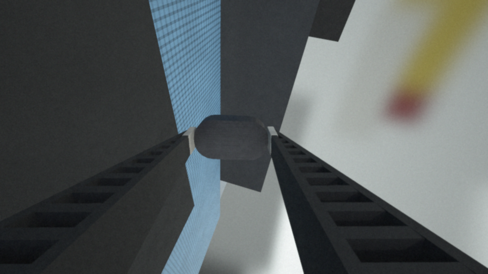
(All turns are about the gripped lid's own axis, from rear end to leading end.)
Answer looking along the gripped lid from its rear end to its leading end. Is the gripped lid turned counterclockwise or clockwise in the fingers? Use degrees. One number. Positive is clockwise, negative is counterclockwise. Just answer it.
2.6
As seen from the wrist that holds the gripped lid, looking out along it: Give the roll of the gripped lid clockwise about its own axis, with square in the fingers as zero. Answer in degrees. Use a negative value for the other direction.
2.6
